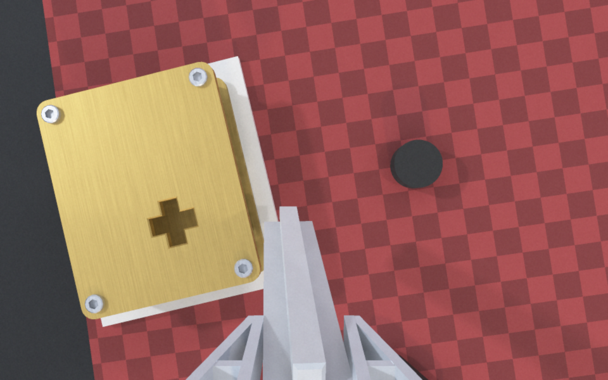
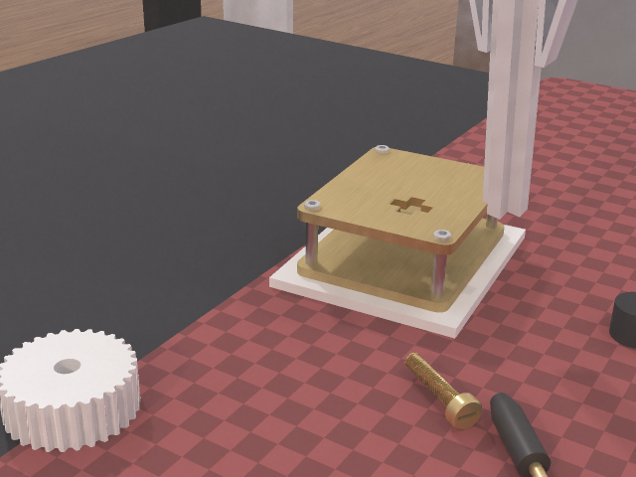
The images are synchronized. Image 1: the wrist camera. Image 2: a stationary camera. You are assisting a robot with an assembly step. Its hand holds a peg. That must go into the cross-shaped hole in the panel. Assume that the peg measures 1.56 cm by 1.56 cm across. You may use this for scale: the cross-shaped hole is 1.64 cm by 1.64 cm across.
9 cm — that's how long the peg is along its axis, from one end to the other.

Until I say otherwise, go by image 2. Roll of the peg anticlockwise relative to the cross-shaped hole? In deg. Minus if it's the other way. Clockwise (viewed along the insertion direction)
-14
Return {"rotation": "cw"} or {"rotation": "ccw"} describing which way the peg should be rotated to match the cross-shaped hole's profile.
{"rotation": "ccw"}
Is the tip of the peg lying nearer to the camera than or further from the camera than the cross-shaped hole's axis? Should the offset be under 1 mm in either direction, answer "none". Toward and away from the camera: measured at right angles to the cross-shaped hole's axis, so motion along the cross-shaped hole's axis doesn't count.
Nearer
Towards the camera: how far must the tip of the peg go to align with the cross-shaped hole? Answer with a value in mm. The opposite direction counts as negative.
-22.5
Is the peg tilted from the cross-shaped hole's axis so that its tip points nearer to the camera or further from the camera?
Further
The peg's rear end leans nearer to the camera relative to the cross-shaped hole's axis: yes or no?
Yes
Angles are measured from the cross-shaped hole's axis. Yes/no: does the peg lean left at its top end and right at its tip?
yes
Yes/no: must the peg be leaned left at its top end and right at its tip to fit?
no
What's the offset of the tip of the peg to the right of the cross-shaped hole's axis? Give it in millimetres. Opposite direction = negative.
35.2
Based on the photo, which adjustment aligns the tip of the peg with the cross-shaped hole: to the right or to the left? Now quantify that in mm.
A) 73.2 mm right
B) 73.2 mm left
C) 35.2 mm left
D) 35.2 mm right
C
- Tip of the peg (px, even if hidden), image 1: [288, 228]
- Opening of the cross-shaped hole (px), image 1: [172, 222]
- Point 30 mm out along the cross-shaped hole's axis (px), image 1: [144, 226]
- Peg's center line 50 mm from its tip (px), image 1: [296, 297]
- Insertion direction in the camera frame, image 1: [0.04, 0.02, 1.00]
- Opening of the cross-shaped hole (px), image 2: [411, 204]
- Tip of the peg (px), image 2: [504, 206]
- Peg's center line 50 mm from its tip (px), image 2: [513, 91]
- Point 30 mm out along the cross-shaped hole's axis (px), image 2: [416, 133]
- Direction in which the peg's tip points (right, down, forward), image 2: [0.08, 0.73, 0.68]
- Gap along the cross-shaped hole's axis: 13.1 mm
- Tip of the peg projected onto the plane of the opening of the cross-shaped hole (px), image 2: [500, 238]
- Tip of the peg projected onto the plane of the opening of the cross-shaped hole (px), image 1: [290, 226]
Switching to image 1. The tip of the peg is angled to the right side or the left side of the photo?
It is angled to the left side.
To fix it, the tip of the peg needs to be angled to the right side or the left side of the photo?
It needs to be angled to the right side.
